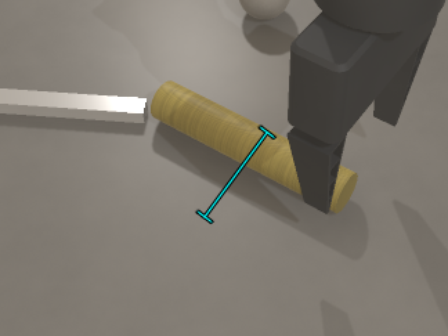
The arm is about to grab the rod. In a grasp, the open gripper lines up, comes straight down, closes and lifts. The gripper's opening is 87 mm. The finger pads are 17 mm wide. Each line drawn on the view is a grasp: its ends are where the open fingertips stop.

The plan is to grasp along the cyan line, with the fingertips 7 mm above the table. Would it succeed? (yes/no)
yes
